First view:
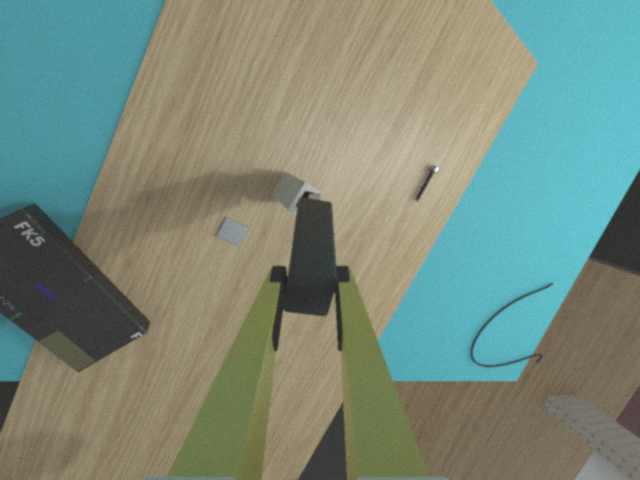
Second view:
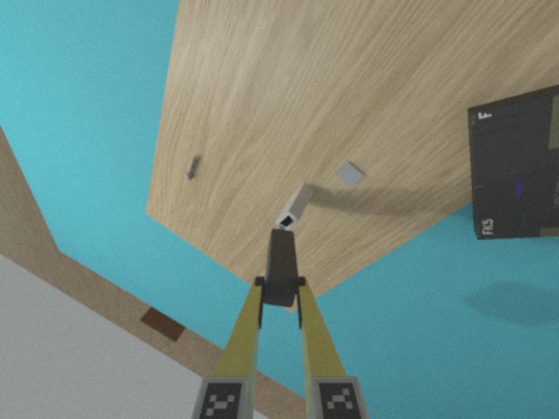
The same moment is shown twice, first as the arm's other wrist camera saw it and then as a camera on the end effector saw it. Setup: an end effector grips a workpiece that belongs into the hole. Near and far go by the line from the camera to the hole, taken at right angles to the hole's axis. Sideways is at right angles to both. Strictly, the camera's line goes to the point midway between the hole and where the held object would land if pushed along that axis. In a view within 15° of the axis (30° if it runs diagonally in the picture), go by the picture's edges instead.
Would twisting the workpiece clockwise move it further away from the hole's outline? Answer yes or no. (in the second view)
No
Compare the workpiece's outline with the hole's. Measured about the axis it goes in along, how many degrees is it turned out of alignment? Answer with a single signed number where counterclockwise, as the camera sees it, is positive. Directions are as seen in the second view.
+28.5 degrees
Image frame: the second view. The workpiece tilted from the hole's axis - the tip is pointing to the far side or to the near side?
Far side
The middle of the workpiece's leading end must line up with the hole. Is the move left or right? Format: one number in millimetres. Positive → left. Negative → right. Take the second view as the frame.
-1
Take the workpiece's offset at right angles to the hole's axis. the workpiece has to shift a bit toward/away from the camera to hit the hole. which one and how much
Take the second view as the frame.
toward, 2 mm
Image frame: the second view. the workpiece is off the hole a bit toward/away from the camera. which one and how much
away, 2 mm
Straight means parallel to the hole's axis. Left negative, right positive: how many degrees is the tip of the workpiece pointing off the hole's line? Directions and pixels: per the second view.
-13.5°
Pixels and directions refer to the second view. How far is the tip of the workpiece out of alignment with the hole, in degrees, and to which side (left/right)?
13.5 degrees, left
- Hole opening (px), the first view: (304, 201)
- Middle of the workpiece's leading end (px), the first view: (313, 203)
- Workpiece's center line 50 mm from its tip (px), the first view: (311, 252)
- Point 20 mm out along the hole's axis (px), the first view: (314, 208)
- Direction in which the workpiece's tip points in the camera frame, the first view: [0.00, -0.58, 0.82]
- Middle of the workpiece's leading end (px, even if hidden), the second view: (280, 232)
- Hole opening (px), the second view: (286, 221)
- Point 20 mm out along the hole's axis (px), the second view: (279, 235)
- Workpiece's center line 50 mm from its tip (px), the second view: (280, 265)
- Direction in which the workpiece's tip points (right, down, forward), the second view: [0.00, -0.38, 0.93]
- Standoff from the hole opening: 14 mm
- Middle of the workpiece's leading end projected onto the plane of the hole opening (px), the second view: (285, 222)
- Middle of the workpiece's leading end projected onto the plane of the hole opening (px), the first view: (306, 198)
